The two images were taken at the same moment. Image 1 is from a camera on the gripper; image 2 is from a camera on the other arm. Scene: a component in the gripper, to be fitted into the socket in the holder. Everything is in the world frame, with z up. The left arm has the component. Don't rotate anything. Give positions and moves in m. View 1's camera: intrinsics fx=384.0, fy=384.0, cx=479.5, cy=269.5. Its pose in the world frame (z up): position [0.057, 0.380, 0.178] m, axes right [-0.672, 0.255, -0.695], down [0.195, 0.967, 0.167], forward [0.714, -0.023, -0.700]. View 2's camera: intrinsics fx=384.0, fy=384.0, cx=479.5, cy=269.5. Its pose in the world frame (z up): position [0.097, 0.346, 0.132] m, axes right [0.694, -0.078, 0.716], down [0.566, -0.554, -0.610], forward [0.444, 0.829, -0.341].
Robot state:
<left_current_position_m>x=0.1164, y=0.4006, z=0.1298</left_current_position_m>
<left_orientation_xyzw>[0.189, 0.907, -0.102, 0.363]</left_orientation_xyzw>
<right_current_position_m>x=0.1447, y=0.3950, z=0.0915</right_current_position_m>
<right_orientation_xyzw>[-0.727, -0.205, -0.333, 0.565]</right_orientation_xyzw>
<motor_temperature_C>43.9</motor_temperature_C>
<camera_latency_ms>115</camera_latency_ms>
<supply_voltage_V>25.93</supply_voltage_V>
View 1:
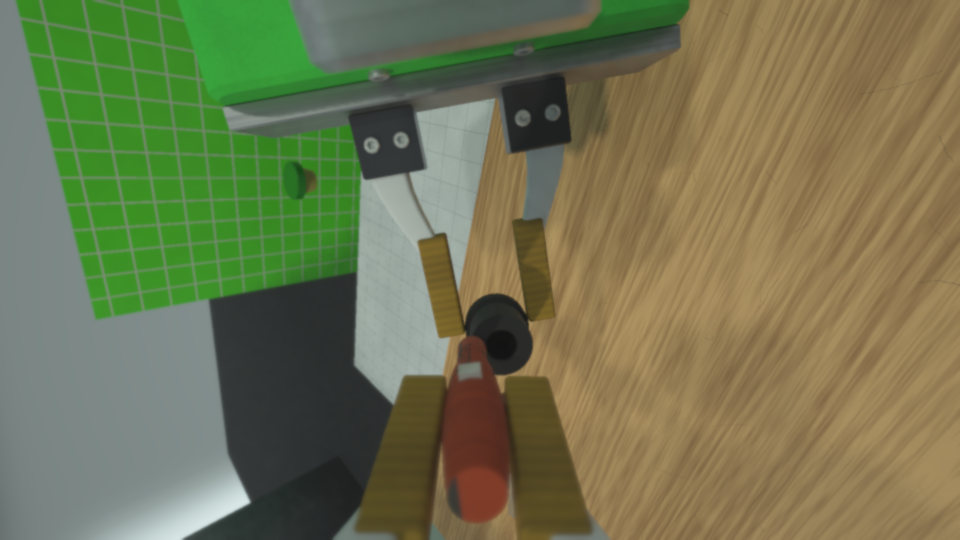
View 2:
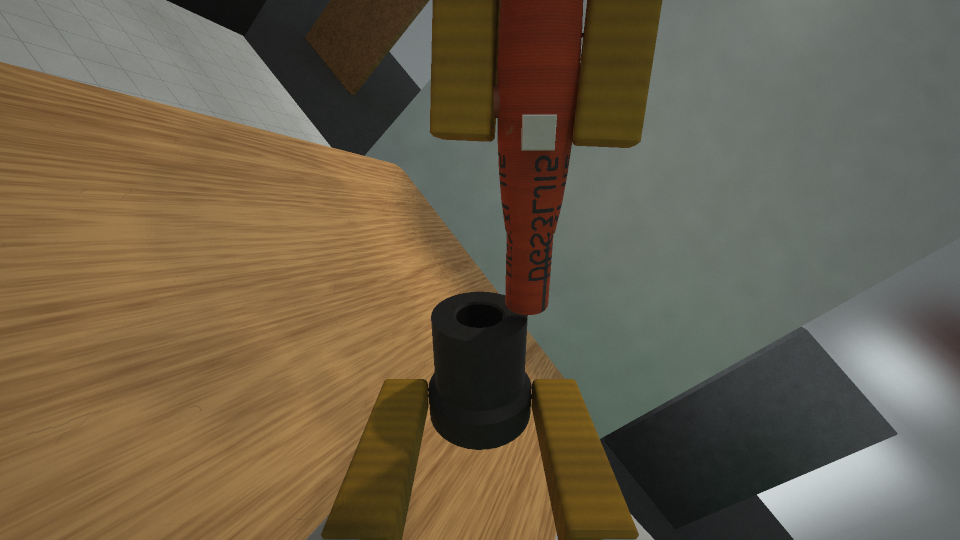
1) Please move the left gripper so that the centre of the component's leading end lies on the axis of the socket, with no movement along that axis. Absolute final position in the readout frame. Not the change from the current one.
x=0.1110, y=0.4028, z=0.1238
